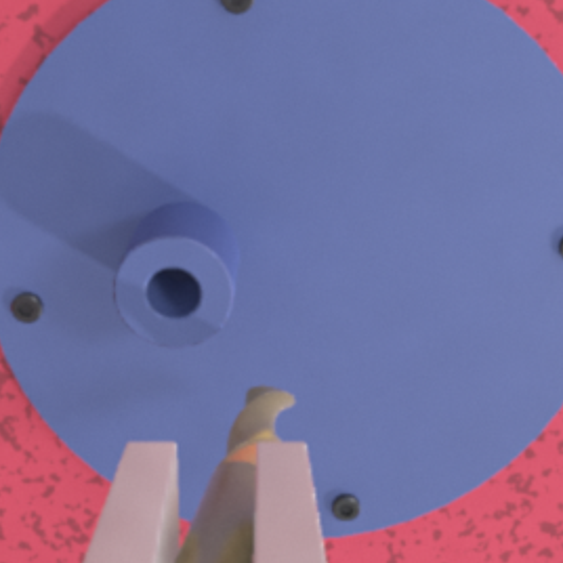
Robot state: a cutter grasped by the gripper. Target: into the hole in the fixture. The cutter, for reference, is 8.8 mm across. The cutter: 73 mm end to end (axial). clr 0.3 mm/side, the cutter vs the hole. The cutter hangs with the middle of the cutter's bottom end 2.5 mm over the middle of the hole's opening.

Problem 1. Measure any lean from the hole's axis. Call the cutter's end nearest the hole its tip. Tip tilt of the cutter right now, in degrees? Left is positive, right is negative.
-6°

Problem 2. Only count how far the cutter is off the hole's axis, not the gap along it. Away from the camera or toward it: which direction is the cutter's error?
Away from the camera.

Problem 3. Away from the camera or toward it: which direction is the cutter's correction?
Toward the camera.

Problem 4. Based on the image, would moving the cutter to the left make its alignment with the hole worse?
No

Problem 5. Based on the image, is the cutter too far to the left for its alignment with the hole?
No

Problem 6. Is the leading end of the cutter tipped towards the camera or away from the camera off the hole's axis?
Away
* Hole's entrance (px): [172, 293]
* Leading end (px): [270, 397]
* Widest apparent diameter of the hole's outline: 55 px
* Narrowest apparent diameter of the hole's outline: 50 px
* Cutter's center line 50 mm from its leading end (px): [229, 518]
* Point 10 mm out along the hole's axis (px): [166, 316]
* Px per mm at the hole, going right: 5.9
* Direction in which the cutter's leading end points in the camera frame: [0.09, -0.23, 0.97]
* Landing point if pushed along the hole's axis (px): [270, 390]
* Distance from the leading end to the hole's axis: 25 mm
